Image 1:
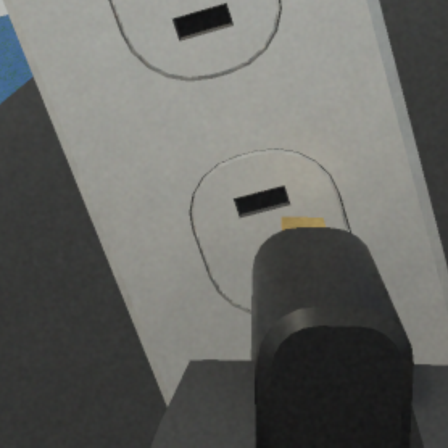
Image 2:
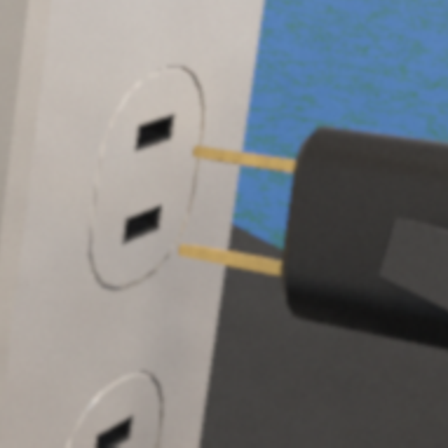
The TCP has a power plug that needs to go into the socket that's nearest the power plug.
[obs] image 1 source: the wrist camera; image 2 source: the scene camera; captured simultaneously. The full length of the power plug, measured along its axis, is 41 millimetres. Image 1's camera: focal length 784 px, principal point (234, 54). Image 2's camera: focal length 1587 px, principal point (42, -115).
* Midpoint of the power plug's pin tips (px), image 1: (300, 260)
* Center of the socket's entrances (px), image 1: (273, 236)
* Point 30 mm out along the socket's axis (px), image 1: (279, 364)
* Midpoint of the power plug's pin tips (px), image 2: (195, 201)
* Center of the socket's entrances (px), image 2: (148, 178)
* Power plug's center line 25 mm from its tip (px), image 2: (375, 232)
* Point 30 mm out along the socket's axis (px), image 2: (353, 256)
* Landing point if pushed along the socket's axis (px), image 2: (162, 188)
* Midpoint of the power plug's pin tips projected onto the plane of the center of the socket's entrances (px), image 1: (299, 242)

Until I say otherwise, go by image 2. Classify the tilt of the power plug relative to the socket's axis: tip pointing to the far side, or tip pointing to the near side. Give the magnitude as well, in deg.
0 degrees

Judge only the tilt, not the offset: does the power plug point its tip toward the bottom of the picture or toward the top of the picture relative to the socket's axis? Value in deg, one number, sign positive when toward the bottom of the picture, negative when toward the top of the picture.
10

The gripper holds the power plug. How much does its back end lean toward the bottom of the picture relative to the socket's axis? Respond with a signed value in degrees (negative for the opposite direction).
-10

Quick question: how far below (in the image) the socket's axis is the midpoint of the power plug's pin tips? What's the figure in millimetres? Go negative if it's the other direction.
0.6

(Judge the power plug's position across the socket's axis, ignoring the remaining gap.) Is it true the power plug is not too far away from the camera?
No

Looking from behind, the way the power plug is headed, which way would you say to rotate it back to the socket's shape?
Counterclockwise.

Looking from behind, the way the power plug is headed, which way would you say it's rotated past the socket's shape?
Clockwise.

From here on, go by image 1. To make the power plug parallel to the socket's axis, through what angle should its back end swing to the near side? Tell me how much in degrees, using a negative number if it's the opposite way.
-10

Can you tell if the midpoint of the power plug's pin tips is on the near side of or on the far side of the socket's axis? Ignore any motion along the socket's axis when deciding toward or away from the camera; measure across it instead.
Far side

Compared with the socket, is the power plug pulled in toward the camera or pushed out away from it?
Pushed out
